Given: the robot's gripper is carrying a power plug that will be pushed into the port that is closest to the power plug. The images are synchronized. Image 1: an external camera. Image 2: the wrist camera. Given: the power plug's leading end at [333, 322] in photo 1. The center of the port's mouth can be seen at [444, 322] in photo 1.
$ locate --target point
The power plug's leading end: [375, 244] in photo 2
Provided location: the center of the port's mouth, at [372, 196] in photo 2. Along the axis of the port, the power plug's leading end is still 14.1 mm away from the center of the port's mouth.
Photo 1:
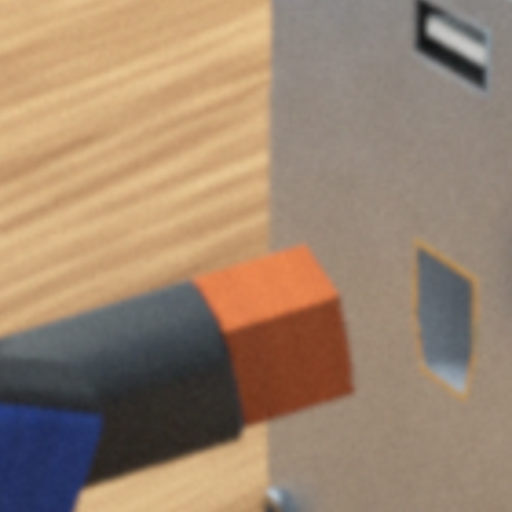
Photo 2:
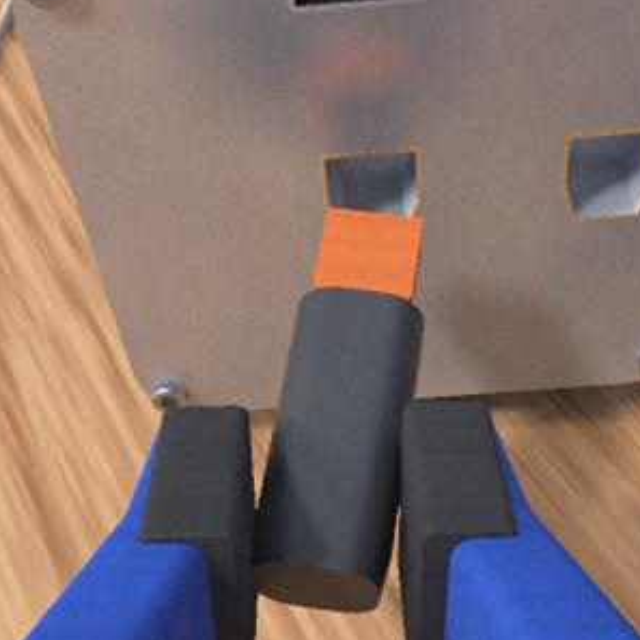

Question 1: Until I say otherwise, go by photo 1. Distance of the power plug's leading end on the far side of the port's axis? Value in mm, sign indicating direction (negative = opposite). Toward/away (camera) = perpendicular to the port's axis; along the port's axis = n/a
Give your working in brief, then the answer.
Photo 1: tip at [333, 322], port at [444, 322]
Photo 2: tip at [375, 244], port at [372, 196]
Let g be the gap along the axis, d the offset away from photo 1's camera, and s the offset downward in photo 1
s ≈ -2.3 mm
In photo 1 it looks 12.1 mm out along the axis: 0.89 g + 0.45 d = 12.1
In photo 2 it looks 0.0 mm across the axis (right is positive): -0.91 d + 0.42 s = 0.0
Solving: g = 14.1 mm, d = -1.1 mm
Final answer: -1.1
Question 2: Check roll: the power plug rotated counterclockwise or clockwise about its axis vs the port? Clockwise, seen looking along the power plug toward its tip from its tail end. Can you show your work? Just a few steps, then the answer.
Across its tip, its midline runs from [323, 269] to [342, 375]
Matched to the port, that would run from [321, 267] to [344, 377]
So it's rolled about 5° clockwise
Final answer: clockwise
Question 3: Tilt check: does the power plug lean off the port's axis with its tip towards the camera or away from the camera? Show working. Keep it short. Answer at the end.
If it were straight, the power plug would be seen about 65° from end-on
It's seen about 80° from end-on
Its tail end leans 80 - 65 = 15° away from the camera, so its tip points towards the camera
Final answer: towards
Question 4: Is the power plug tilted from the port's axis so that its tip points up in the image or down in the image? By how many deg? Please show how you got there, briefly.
Tip at [333, 322]
20 mm back along its center line: [159, 376]
If it were straight, that would be at [167, 354]
The difference has a component of 20.3 px down in the image
At about 9.24 px/mm, that's 20.3 / 9.24 = 2.2 mm
Its tail end leans asin(2.2 / 20) = 6° that way, so its tip points up in the image
Final answer: up, 6 deg
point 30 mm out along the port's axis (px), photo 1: [202, 369]
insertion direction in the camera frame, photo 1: [0.84, -0.11, 0.54]
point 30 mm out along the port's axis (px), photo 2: [380, 337]
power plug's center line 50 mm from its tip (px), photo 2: [318, 573]
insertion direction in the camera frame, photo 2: [-0.02, -0.81, 0.59]
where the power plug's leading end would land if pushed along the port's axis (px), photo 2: [371, 182]
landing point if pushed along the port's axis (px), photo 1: [445, 301]
